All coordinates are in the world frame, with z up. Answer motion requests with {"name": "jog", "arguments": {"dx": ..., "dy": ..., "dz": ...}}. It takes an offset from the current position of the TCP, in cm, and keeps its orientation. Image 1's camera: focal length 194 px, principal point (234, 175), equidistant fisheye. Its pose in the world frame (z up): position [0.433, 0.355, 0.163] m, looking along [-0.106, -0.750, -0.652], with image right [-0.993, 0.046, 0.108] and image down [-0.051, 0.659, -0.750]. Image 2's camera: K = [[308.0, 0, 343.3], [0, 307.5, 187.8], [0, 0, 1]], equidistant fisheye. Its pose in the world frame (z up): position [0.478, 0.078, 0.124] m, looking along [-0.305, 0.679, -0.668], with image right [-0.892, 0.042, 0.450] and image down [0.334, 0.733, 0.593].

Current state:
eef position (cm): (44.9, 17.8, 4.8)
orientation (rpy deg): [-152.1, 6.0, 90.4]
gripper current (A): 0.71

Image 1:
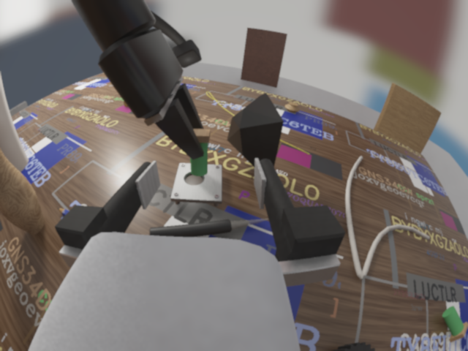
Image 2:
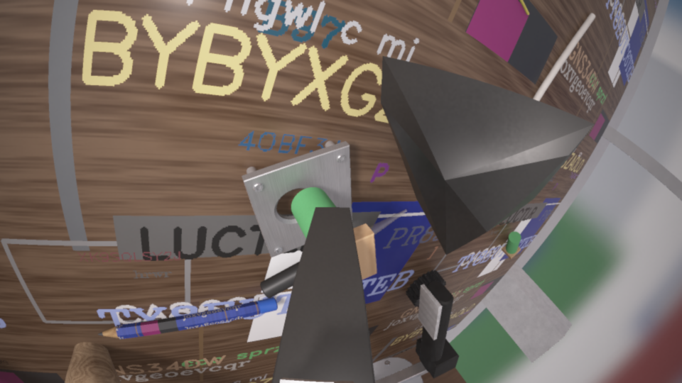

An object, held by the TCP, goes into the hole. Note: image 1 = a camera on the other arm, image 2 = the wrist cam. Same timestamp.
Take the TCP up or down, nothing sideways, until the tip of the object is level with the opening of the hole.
{"name": "jog", "arguments": {"dx": 0.0, "dy": 0.0, "dz": -0.6}}
